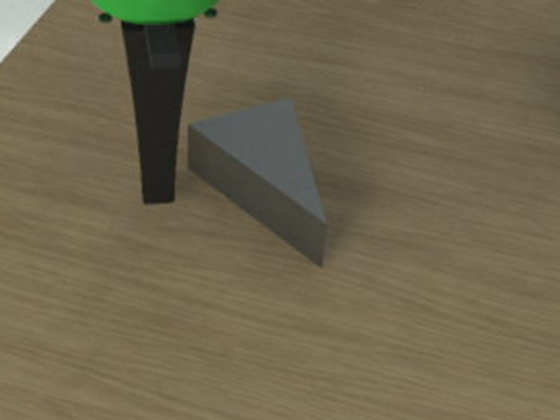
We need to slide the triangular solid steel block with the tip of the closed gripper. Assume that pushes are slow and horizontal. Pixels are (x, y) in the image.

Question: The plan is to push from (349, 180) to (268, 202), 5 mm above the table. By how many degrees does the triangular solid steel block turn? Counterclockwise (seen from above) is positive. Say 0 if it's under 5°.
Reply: -34
